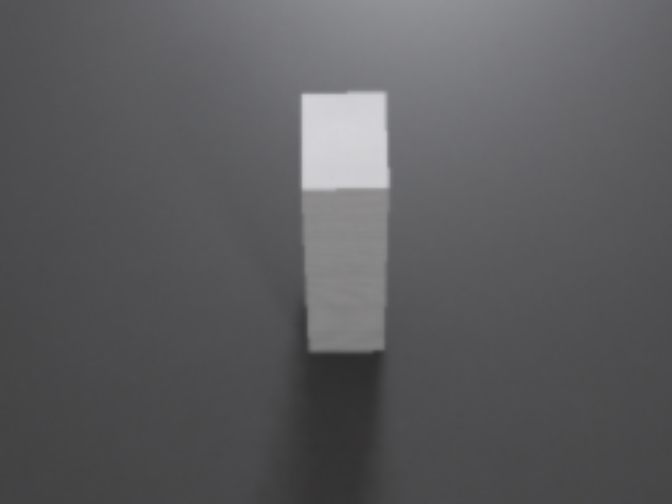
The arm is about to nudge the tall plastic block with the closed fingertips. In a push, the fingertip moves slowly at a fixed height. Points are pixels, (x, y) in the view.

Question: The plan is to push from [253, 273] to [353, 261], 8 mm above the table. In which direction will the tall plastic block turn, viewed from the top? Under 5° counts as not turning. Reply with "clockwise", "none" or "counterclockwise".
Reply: clockwise

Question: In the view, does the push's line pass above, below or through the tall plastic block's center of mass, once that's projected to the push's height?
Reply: Above it

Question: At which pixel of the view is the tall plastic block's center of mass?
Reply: [344, 229]
